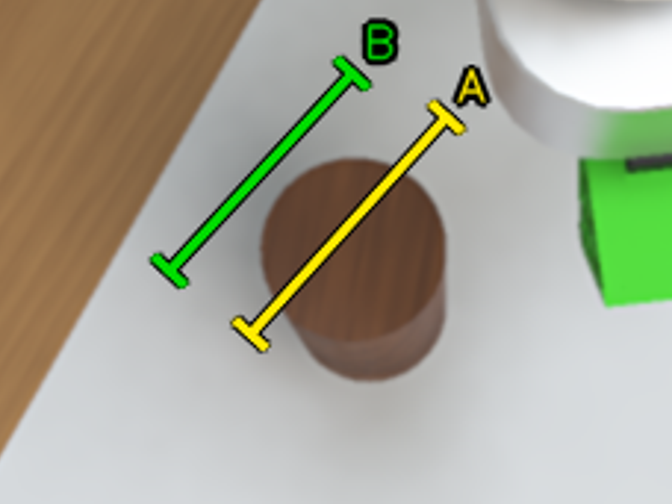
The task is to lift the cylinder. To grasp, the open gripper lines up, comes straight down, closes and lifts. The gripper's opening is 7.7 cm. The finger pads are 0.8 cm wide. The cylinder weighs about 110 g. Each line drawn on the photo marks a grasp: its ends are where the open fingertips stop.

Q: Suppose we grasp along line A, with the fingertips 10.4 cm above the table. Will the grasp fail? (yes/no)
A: yes
